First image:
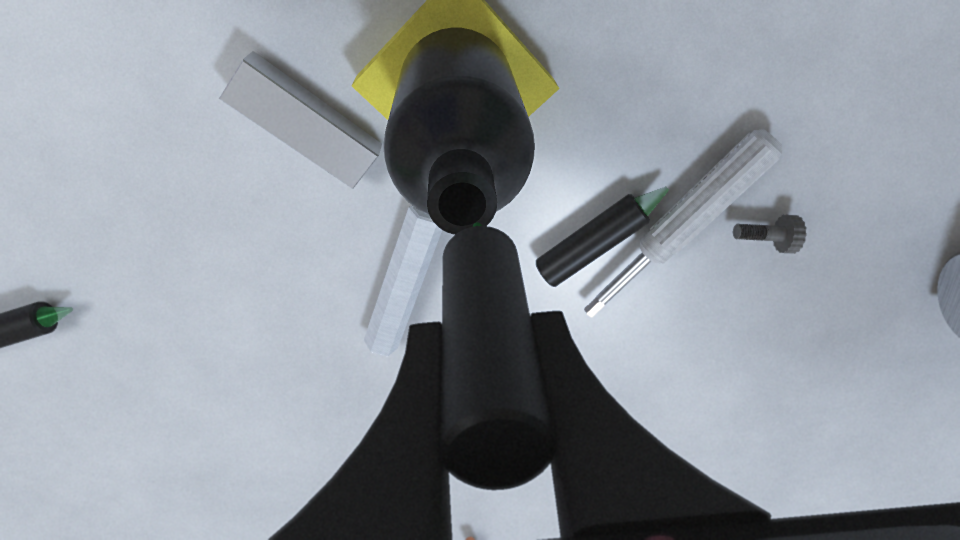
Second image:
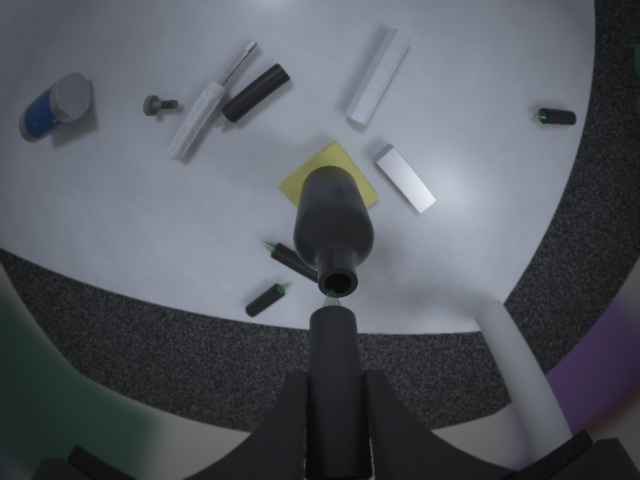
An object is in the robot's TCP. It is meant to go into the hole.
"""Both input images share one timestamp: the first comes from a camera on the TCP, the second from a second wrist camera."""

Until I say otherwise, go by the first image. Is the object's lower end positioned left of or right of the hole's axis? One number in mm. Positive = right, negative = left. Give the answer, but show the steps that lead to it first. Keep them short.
Tip at (477, 226), hole at (462, 204)
Gap along the axis ≈ 7.6 mm
Pushed straight in, it lands at (476, 212)
Its miss has a component of 13.2 px right
Scale that way ≈ 3.87 px/mm
Offset = 13.2 / 3.87 = 3.4 mm
So: 3.4
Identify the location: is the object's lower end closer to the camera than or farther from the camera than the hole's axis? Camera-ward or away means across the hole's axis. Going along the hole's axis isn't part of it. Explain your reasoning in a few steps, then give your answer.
The first image: tip at (477, 226), hole at (462, 204)
The second image: tip at (331, 291), hole at (338, 283)
Let g be the gap along the axis, d the offset away from the first image's camera, and s the offset to the right in the first image
s ≈ 3.4 mm
In the first image it looks 5.6 mm out along the axis: 0.44 g + 0.9 d - 0.02 s = 5.6
In the second image it looks 2.9 mm out along the axis: 0.67 g - 0.73 d - 0.1 s = 2.9
Solving: g = 7.6 mm, d = 2.6 mm
So: farther
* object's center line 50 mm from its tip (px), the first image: (489, 356)
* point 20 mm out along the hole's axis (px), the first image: (464, 242)
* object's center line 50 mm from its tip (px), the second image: (336, 407)
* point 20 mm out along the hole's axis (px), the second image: (340, 317)
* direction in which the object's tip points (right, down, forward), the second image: [0.00, -0.53, 0.85]
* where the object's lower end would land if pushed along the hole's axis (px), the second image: (330, 279)
